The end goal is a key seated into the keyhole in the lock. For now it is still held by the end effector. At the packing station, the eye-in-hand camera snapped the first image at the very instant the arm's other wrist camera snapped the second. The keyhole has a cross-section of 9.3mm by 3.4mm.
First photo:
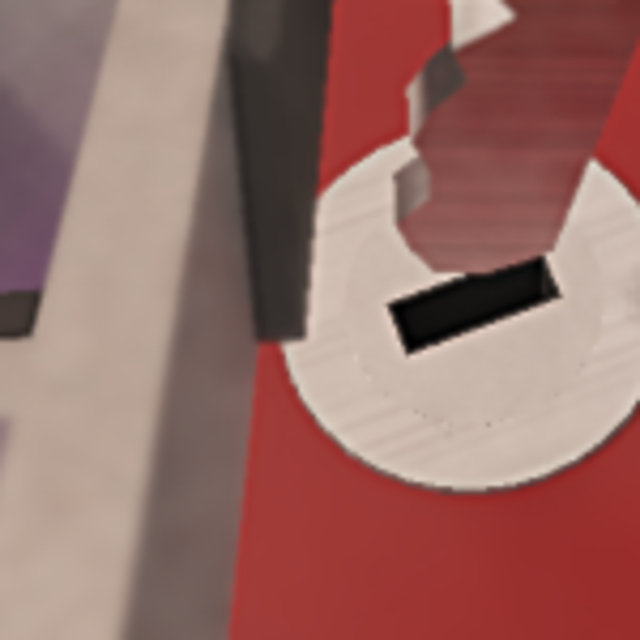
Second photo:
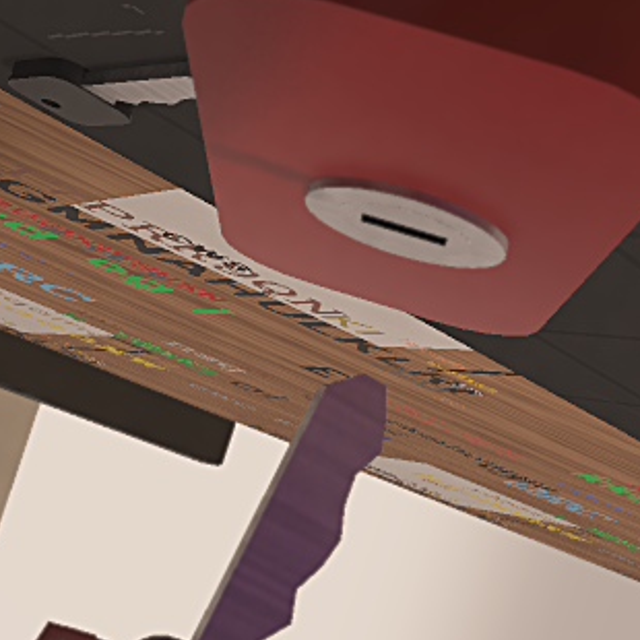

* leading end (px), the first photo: x=459, y=248
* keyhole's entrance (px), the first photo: x=474, y=300
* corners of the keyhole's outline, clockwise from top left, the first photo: x=385, y=303, x=540, y=245, x=562, y=297, x=406, y=356
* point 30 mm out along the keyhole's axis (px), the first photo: x=449, y=62
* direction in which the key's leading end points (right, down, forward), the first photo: [-0.19, 0.46, 0.87]
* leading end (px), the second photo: x=370, y=380
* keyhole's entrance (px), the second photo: x=403, y=229
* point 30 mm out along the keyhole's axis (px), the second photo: x=317, y=500
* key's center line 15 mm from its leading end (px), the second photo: x=305, y=511
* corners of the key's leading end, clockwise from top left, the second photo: x=355, y=375, x=365, y=373, x=386, y=385, x=376, y=387
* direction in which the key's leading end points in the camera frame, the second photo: [0.45, -0.88, 0.13]
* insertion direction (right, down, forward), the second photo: [0.31, -0.95, 0.08]
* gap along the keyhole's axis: 17.0 mm
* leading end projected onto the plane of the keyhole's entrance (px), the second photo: x=420, y=224
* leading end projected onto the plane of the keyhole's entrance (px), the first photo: x=472, y=367
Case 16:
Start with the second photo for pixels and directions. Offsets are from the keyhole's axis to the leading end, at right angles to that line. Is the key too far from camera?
No
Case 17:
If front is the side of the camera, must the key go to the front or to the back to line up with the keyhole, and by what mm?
To the back, 3.6 mm.
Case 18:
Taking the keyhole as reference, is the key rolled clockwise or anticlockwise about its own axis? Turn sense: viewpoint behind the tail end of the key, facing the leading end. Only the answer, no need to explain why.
clockwise
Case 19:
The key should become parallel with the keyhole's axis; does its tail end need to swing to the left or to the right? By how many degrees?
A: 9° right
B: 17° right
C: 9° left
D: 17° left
A
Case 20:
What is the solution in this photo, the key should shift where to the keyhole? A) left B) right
A
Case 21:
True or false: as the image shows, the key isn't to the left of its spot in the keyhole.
True
